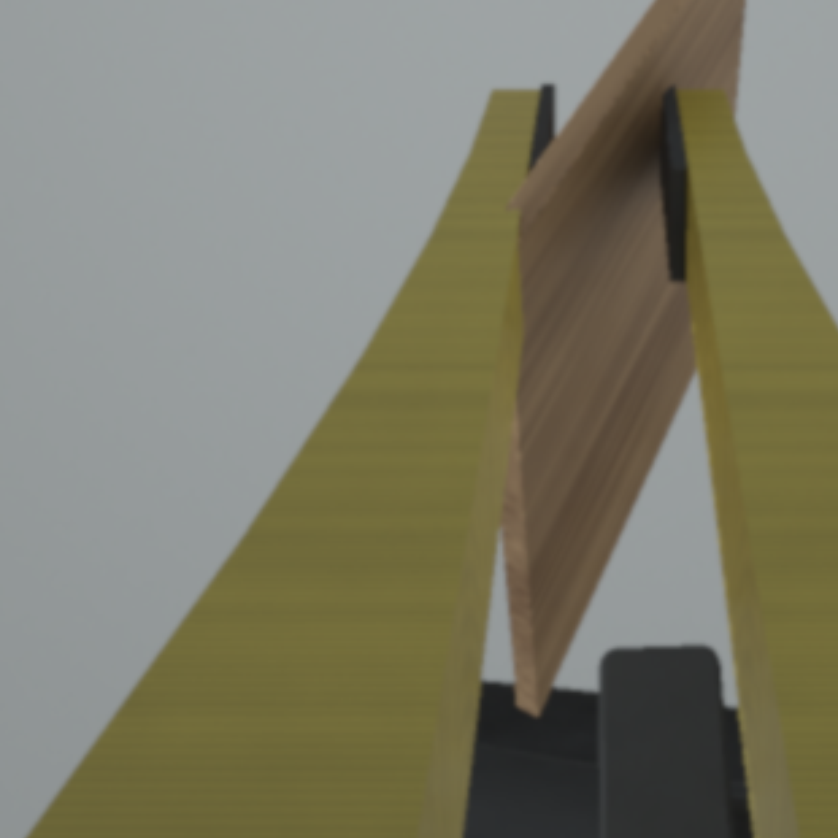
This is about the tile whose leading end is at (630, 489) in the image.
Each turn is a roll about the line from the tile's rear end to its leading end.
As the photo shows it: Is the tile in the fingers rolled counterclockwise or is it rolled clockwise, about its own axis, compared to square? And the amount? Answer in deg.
26° clockwise
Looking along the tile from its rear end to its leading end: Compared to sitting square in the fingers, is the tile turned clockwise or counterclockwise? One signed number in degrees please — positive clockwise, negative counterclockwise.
+26
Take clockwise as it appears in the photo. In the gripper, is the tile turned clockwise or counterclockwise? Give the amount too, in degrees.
26° clockwise
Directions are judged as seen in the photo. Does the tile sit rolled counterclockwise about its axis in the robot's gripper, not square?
no
